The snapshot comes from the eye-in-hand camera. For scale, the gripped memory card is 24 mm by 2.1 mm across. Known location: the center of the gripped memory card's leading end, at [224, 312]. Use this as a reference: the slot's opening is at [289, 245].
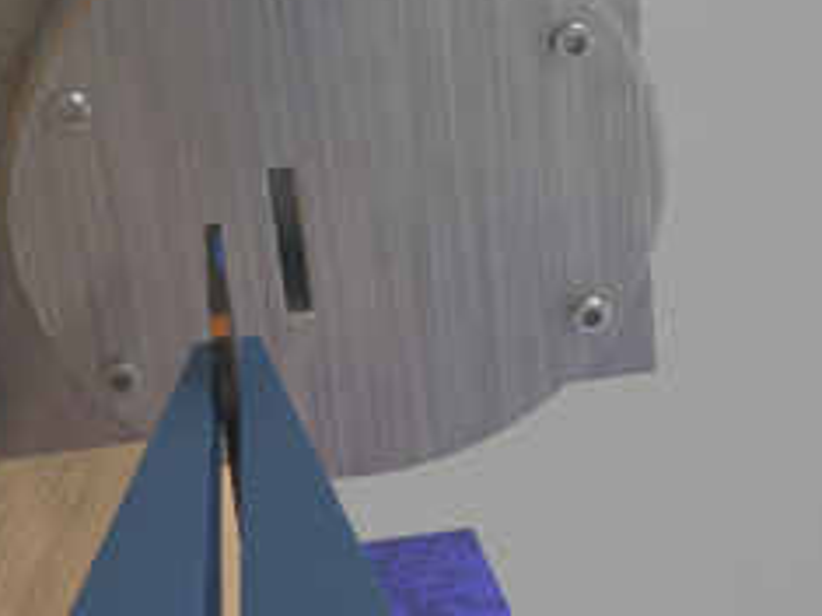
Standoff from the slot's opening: 17 mm
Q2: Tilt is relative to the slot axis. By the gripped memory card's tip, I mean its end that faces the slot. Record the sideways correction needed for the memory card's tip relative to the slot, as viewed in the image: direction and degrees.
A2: Right, 2°
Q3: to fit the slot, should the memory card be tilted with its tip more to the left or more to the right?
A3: right
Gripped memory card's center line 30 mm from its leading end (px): [235, 438]
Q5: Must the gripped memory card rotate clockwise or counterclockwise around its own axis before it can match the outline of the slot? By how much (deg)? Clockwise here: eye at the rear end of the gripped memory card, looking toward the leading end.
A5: 0°
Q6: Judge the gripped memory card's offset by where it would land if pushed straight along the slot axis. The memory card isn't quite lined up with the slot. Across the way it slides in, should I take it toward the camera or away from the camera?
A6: away
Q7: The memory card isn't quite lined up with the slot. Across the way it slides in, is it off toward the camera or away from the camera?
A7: toward
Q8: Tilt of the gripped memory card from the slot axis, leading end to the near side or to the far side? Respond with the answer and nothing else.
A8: Far side
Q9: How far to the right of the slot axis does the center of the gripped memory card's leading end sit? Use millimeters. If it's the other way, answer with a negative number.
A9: -10
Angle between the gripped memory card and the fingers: 5°
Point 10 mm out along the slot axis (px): [295, 291]
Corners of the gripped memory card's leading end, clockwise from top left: [204, 224], [219, 222], [244, 400], [229, 403]
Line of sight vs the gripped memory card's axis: 24°
